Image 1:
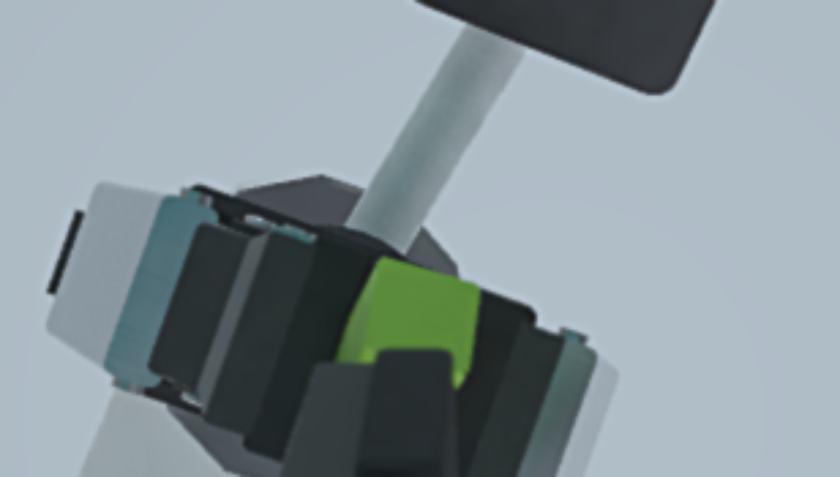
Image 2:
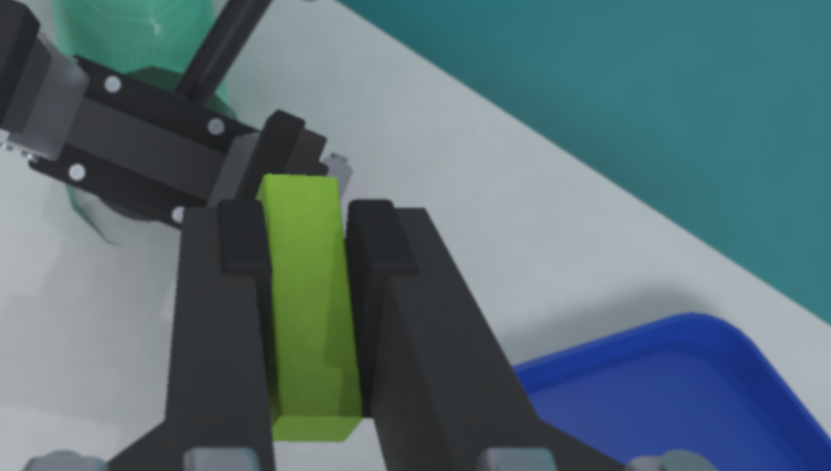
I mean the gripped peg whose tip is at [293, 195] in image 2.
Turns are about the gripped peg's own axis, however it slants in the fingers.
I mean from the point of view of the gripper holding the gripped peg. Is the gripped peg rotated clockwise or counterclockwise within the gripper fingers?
Clockwise
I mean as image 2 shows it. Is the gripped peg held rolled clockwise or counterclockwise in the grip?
Clockwise
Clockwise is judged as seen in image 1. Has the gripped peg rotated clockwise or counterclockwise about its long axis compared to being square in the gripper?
Counterclockwise
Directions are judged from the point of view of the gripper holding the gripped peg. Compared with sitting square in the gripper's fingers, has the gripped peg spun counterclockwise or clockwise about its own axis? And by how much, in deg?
6° clockwise
